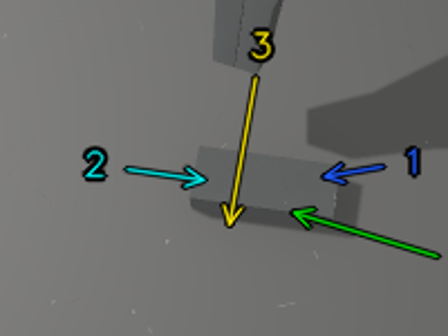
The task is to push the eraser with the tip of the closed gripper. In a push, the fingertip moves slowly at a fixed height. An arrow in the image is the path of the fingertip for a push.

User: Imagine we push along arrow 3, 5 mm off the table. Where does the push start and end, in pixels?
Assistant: From (255, 77) to (229, 224)

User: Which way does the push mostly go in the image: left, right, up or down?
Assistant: down

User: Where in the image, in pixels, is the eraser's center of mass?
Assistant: (265, 187)

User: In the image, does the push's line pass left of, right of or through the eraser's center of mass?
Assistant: Left of it

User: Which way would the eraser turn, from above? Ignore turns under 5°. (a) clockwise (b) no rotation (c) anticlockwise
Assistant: c
